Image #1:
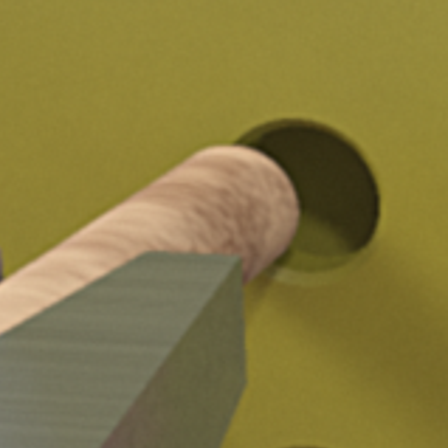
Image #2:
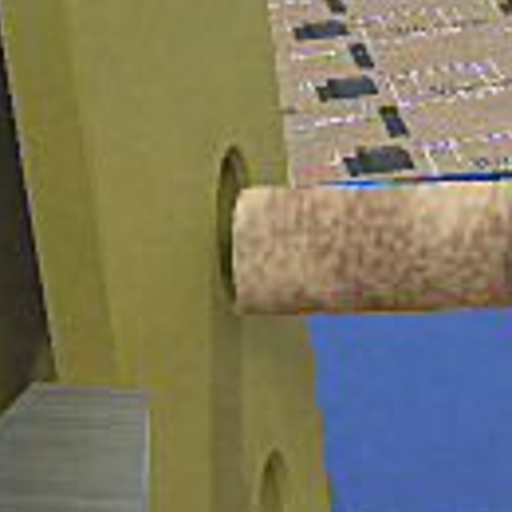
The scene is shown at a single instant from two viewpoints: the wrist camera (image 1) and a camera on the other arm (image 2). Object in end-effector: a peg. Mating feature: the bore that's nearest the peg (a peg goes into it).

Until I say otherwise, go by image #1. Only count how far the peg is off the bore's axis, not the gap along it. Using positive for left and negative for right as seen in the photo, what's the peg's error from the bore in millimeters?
+5 mm
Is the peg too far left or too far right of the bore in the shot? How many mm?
Left, 5 mm
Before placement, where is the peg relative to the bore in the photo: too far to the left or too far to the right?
It's too far to the left.
